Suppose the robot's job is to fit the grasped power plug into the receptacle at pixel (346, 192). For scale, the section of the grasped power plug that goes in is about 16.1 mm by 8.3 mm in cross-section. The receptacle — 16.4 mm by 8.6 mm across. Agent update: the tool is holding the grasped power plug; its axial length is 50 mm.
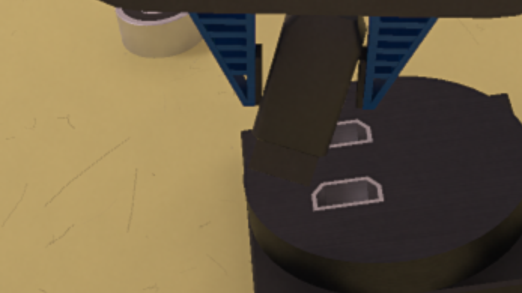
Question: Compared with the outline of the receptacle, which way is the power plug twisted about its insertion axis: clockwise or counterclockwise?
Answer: It's twisted clockwise.

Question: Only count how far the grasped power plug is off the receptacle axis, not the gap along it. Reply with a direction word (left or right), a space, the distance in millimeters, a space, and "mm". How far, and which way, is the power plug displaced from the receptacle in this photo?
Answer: left 16.0 mm

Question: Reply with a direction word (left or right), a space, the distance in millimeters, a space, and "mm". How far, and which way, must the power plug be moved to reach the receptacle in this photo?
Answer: right 16.0 mm

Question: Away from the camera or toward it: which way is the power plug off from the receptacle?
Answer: toward

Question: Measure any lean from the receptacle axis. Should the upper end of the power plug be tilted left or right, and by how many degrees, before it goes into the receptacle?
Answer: Left, 21 degrees
